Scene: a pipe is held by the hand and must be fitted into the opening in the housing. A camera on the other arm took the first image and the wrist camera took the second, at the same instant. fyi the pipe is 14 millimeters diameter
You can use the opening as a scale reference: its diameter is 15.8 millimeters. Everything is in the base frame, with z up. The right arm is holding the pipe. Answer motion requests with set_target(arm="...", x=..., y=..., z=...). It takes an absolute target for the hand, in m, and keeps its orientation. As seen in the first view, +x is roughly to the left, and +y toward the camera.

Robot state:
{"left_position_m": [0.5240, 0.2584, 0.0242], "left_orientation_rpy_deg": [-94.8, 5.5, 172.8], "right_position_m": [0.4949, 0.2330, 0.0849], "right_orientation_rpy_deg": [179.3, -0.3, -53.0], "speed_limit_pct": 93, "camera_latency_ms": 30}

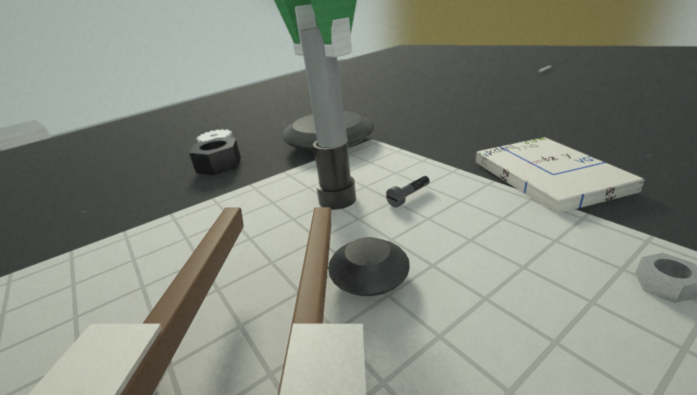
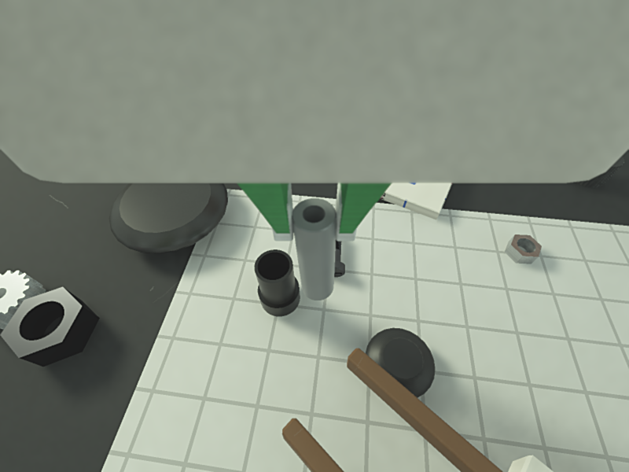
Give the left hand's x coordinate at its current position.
0.5240
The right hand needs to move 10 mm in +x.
set_target(arm="right", x=0.5049, y=0.2330, z=0.0849)
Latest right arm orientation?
[179.3, -0.3, -53.0]
